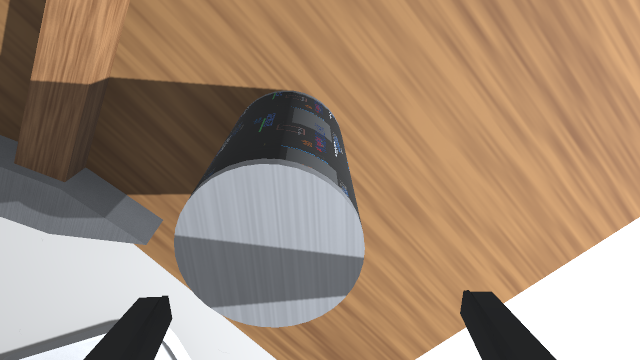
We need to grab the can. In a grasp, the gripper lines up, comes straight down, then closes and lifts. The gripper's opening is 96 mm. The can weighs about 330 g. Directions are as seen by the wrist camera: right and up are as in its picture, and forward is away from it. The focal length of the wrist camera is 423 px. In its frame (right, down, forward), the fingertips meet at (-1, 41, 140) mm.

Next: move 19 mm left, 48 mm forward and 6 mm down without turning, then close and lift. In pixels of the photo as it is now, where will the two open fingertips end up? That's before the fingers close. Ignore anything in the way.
(165, 288) and (382, 284)

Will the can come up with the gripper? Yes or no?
No
